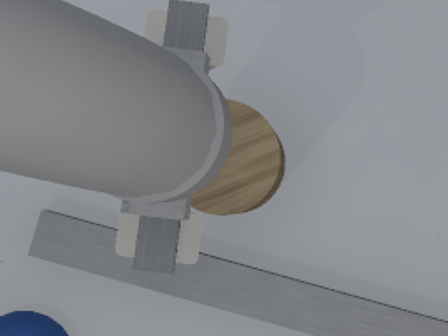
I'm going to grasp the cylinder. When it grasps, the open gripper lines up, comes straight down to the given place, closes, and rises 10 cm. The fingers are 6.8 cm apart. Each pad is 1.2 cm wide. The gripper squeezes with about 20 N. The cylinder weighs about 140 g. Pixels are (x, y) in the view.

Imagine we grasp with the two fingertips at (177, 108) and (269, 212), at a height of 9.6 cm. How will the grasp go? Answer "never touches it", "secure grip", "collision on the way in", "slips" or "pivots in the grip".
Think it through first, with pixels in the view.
Way in: clear.
Between the pads: nothing. They close 0.8 cm short of it.
Answer: never touches it
